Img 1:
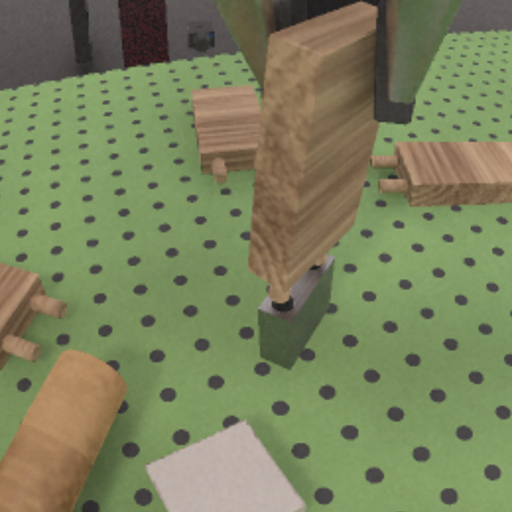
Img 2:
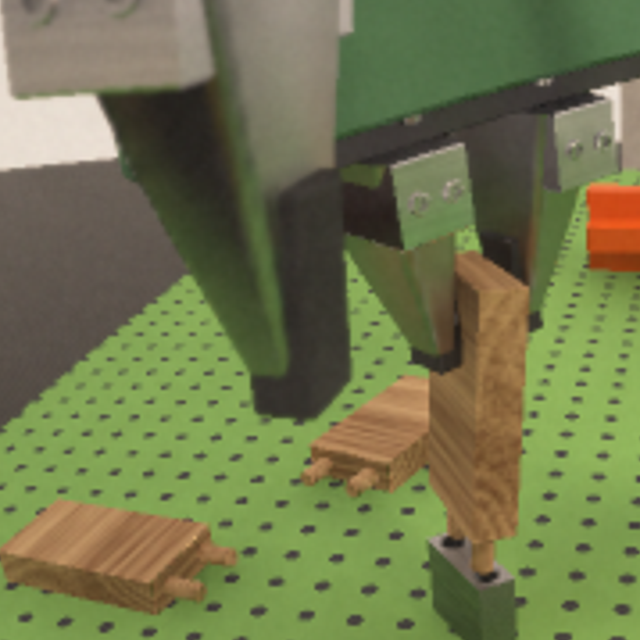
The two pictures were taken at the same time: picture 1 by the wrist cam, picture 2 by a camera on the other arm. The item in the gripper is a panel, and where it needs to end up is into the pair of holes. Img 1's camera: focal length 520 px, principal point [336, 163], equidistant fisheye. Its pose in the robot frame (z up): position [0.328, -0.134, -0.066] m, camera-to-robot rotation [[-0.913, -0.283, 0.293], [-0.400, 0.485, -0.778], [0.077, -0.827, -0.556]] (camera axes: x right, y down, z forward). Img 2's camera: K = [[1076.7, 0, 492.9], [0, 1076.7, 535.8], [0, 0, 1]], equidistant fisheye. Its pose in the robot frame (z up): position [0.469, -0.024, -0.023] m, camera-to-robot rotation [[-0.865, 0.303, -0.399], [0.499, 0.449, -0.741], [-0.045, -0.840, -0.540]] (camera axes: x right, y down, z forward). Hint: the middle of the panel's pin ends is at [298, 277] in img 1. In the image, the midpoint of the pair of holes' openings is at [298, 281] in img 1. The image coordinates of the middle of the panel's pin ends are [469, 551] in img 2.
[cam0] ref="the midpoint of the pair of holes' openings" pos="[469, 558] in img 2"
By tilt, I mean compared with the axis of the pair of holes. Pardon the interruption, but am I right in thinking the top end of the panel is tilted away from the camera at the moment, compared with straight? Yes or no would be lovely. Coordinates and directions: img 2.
Yes
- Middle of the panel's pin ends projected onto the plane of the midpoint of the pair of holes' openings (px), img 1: [298, 282]
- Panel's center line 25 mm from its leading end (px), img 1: [310, 208]

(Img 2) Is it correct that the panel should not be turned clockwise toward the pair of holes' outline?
Yes
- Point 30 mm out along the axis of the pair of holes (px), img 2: [462, 451]

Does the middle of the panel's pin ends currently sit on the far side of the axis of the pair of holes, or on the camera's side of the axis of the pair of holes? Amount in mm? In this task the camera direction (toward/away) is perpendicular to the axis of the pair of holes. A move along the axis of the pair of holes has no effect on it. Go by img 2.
0 mm
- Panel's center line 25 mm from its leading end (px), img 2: [472, 460]
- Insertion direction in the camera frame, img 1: [-0.08, 0.83, 0.56]
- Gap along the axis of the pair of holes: 2 mm
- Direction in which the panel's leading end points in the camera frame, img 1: [-0.16, 0.80, 0.58]
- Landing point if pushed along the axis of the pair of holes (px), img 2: [470, 558]
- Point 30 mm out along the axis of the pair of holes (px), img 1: [302, 194]

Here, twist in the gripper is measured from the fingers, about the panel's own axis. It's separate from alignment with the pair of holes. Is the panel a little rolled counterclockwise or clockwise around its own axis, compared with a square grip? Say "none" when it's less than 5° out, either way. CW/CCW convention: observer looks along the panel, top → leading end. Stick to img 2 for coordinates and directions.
Clockwise

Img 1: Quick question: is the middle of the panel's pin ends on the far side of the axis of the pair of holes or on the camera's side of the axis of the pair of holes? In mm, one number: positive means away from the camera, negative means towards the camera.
0

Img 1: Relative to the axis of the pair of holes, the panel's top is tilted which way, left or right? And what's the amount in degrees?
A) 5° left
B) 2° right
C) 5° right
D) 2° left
C

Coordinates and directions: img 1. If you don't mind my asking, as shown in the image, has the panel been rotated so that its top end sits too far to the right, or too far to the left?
Its top end sits 5° too far to the right.
